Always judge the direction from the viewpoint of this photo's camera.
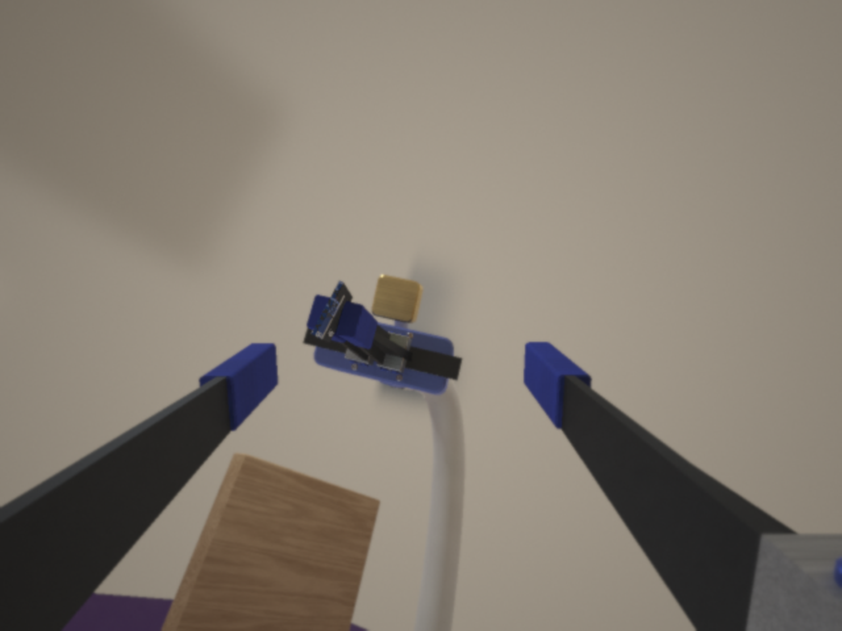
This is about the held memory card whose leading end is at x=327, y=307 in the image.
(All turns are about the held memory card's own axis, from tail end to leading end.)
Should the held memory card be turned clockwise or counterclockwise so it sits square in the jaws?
Counterclockwise
